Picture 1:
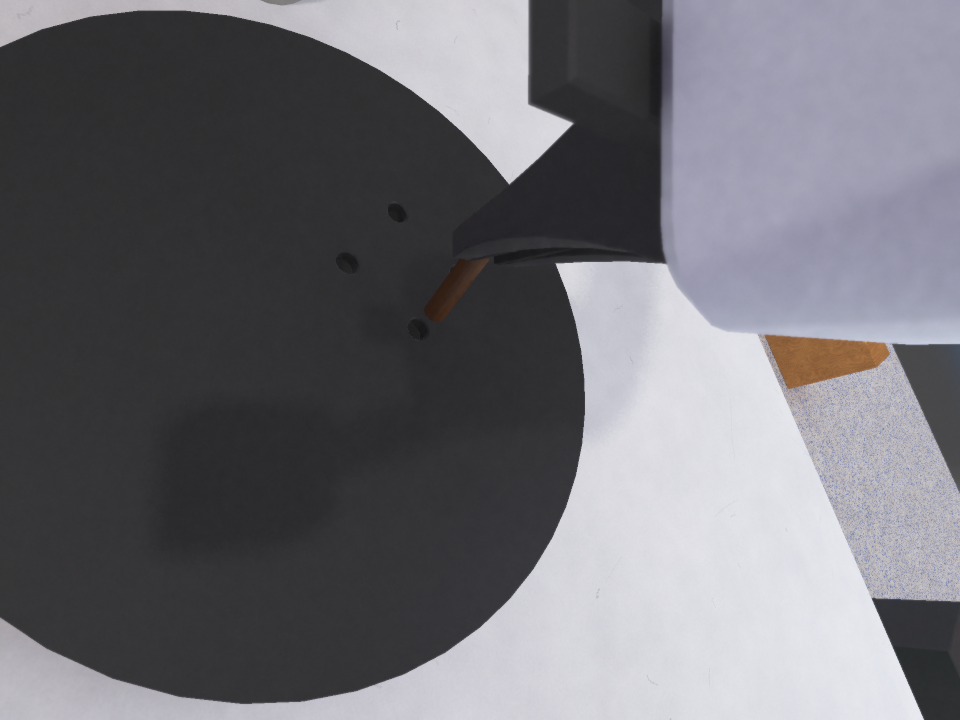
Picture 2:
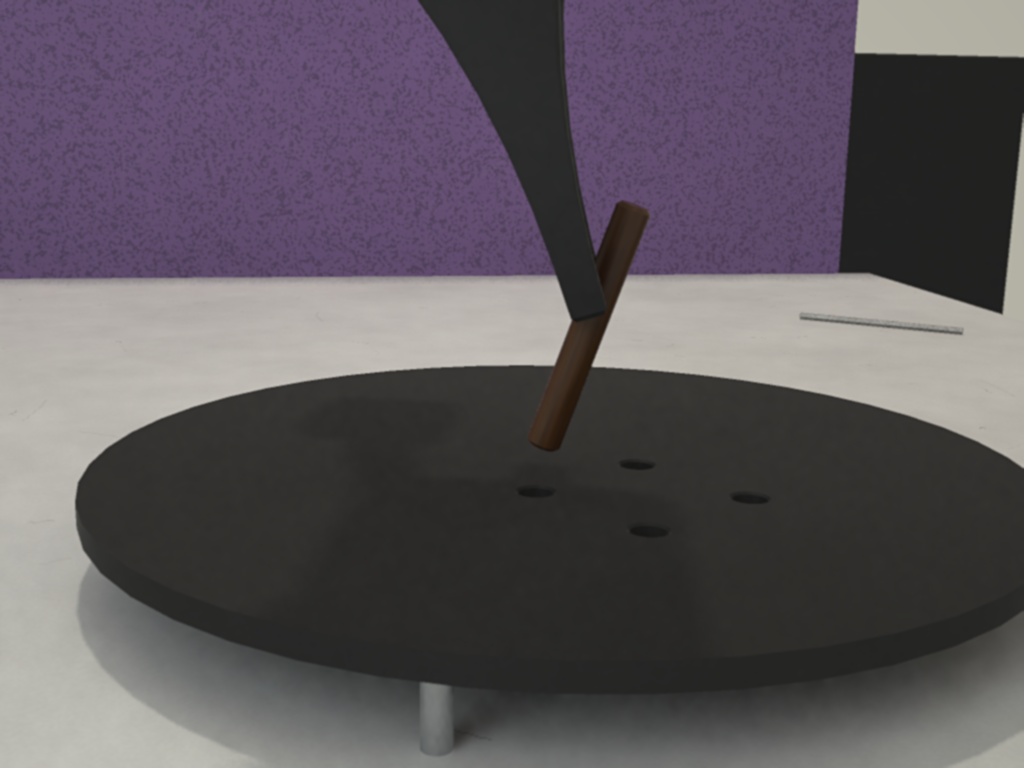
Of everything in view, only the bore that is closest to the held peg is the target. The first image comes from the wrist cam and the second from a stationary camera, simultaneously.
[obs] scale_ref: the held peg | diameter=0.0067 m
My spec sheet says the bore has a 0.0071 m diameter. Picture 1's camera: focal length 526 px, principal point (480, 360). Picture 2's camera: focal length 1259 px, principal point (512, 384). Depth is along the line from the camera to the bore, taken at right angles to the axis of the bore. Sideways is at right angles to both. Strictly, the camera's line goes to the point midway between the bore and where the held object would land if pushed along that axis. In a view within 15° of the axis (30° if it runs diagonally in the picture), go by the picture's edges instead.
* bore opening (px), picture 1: (418, 328)
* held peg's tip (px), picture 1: (432, 315)
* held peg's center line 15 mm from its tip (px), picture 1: (457, 281)
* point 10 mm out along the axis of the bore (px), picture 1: (434, 317)
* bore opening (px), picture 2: (535, 491)
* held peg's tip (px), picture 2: (542, 445)
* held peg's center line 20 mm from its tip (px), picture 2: (578, 351)
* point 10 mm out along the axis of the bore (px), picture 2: (536, 441)
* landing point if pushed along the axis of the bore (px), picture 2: (541, 491)
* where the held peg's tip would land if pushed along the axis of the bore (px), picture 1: (417, 325)
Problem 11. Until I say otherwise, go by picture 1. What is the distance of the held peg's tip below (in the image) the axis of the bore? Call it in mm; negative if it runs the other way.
-1.0
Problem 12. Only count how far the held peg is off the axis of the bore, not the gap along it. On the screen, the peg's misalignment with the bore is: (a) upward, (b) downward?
(a) upward
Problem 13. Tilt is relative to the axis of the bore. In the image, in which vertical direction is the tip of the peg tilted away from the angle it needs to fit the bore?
Down
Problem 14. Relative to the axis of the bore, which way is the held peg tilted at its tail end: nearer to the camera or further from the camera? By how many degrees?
further, 12°
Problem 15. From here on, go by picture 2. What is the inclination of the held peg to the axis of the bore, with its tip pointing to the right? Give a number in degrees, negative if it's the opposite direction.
-19
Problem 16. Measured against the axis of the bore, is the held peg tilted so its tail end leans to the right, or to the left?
right
